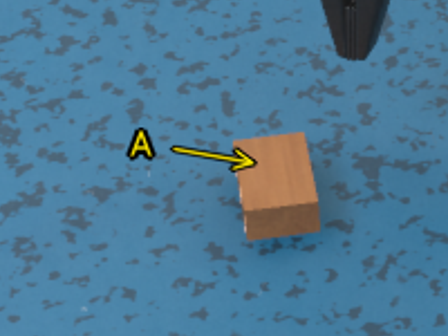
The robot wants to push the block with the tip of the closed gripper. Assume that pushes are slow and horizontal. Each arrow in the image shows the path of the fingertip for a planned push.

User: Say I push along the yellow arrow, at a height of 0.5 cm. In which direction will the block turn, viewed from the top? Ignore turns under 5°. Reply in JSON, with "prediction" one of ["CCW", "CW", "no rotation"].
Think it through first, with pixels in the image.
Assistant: The push goes from (173, 148) to (252, 162).
In the image, it goes mostly right.
The center of mass is at (276, 185).
The push's line passes above the center of mass.
Pushing right, above the center of mass, turns it clockwise.
Answer: {"prediction": "CW"}
